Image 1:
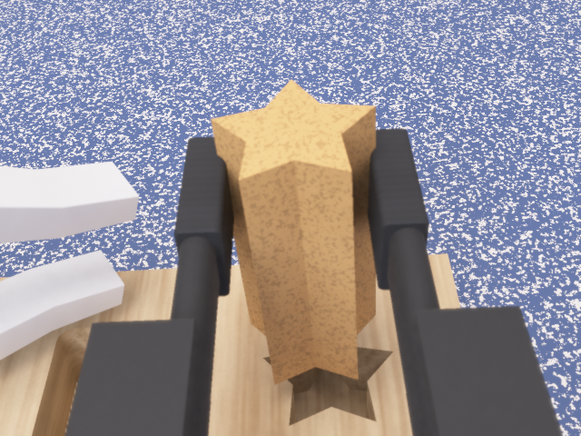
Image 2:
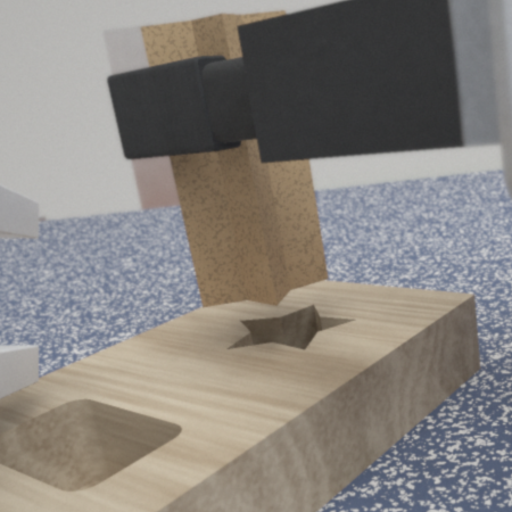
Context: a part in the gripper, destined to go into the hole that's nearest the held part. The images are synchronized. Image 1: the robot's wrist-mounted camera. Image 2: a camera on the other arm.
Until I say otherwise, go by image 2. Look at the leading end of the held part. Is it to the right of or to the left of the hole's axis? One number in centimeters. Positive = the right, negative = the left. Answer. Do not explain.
-0.5

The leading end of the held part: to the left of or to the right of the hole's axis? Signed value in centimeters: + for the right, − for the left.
-0.5

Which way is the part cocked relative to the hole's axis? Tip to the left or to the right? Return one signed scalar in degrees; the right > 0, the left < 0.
1

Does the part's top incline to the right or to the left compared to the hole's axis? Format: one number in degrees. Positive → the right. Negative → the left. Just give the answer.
-1

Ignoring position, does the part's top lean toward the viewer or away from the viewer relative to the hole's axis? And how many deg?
1 degree toward
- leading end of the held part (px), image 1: (313, 335)
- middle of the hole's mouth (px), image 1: (329, 372)
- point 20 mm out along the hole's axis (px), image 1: (327, 326)
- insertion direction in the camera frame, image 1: [0.06, 0.72, 0.69]
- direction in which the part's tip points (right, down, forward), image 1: [0.09, 0.72, 0.69]
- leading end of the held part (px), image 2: (263, 287)
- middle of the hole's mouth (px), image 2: (288, 327)
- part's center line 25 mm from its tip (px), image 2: (245, 194)
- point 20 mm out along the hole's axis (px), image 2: (276, 256)
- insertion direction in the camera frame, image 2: [0.11, 0.95, 0.30]
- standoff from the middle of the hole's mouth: 1.2 cm
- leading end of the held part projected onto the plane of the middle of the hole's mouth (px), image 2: (270, 331)
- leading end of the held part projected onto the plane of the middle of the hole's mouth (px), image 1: (315, 363)

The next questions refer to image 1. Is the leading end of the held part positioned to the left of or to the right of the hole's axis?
left
